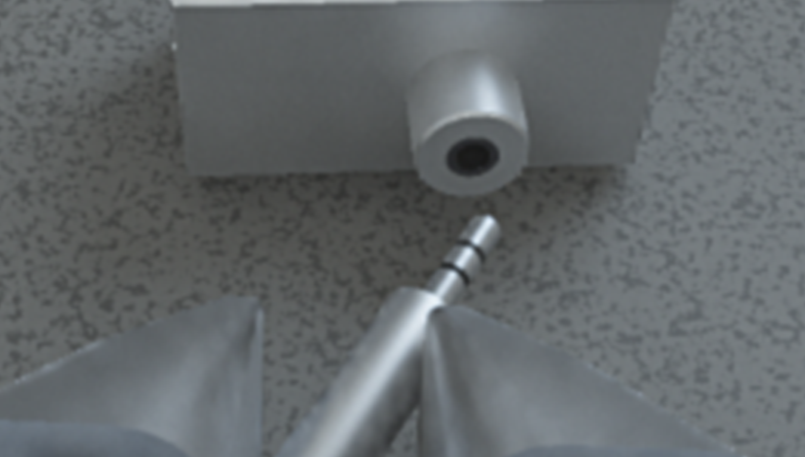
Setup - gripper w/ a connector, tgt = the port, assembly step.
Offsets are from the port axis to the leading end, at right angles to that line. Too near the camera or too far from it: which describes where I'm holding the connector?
Too near the camera.
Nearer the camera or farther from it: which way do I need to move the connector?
Farther from it.
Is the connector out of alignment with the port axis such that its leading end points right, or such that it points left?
Right
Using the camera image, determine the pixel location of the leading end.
(488, 225)
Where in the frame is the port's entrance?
(472, 157)
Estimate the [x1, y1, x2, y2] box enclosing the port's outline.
[454, 143, 490, 170]
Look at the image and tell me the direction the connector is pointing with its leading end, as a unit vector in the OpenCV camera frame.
[0.49, -0.71, 0.50]
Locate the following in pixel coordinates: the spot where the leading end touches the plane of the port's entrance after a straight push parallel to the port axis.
(474, 142)
